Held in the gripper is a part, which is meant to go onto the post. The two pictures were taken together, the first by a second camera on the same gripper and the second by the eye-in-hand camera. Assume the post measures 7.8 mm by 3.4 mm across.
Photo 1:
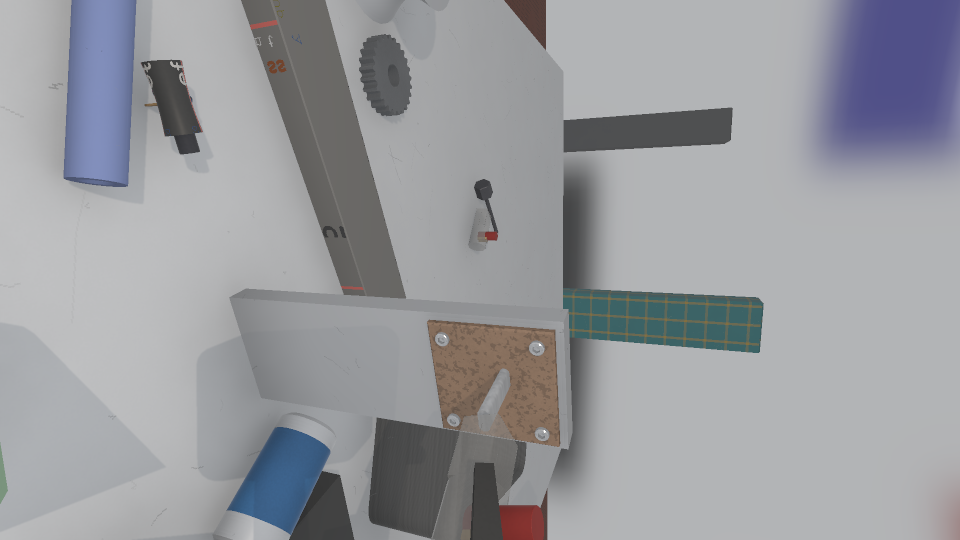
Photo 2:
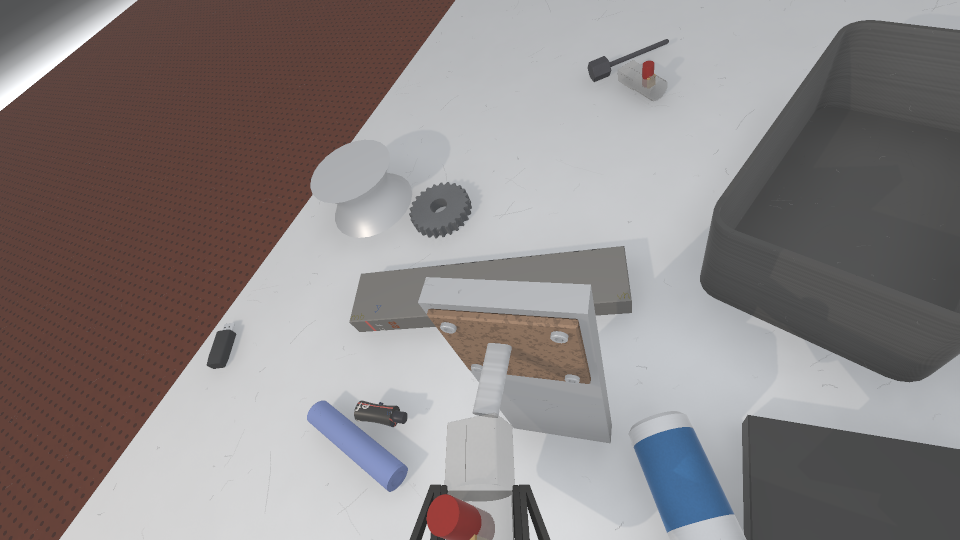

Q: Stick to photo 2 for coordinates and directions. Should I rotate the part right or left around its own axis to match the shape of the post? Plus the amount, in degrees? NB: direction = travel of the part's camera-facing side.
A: Right, 14 degrees
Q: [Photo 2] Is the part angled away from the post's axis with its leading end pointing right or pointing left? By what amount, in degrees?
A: Left, 12 degrees
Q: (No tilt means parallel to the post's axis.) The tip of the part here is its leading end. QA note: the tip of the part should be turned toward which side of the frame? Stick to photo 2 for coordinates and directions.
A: Right
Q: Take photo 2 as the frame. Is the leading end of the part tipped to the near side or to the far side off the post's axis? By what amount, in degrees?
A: Far side, 10 degrees
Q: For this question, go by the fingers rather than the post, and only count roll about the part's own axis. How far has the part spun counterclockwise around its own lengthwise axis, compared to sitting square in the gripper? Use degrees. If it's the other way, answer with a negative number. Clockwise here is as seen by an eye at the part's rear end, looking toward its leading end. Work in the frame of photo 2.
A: +28
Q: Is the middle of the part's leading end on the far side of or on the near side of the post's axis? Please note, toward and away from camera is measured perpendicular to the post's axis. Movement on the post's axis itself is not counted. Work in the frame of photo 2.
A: Near side
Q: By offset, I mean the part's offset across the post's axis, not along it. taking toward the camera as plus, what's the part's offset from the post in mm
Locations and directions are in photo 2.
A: +3.4 mm
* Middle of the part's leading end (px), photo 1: (491, 431)
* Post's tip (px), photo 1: (483, 421)
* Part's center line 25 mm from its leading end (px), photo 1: (471, 519)
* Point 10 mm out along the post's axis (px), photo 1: (471, 444)
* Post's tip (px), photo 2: (485, 415)
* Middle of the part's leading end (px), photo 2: (480, 424)
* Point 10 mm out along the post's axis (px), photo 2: (477, 450)
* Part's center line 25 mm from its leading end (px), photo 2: (480, 523)
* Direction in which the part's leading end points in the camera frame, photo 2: [0.00, -0.77, 0.64]
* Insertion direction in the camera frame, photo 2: [0.21, -0.84, 0.50]
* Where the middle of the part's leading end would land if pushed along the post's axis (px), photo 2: (482, 411)
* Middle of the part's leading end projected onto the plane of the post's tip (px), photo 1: (495, 423)
